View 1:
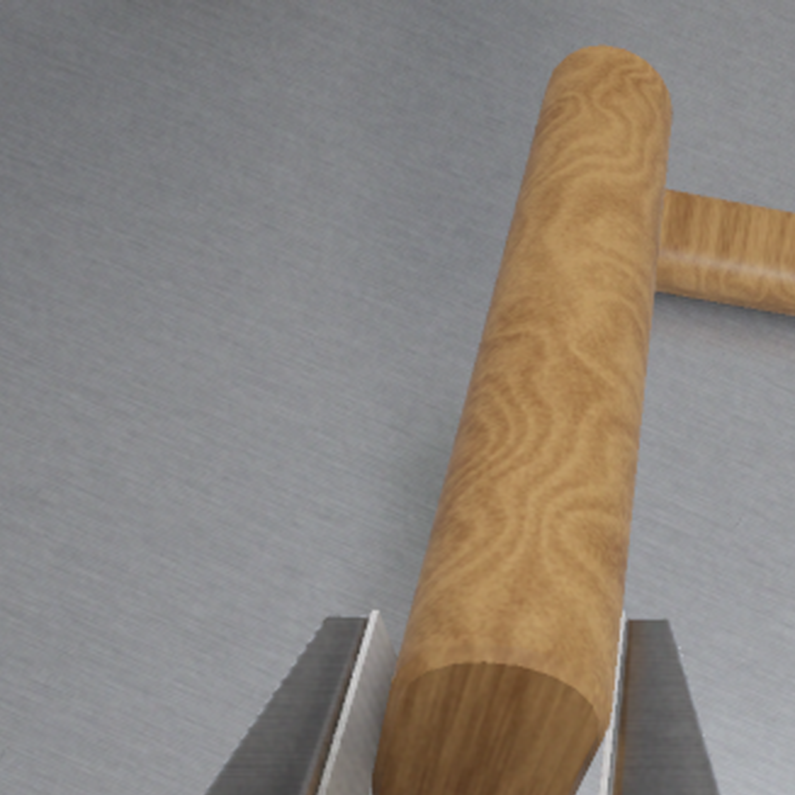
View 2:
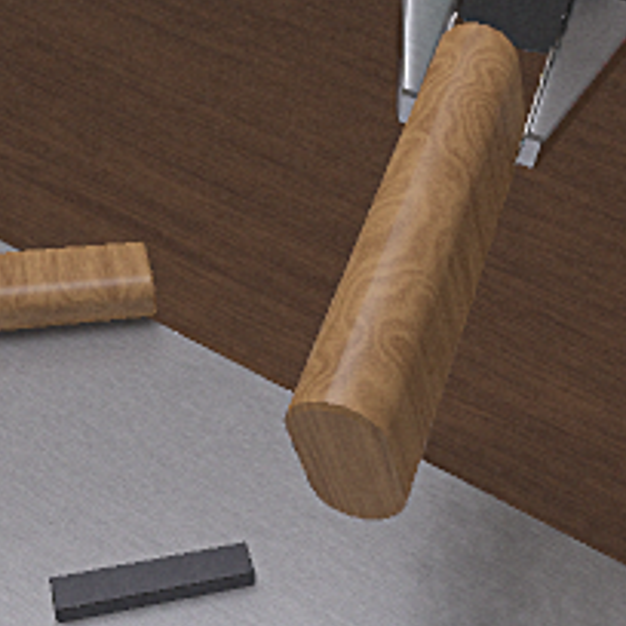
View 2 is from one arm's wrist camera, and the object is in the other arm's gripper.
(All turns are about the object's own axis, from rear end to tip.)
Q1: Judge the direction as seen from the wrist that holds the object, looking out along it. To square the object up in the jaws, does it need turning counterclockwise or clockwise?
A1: counterclockwise
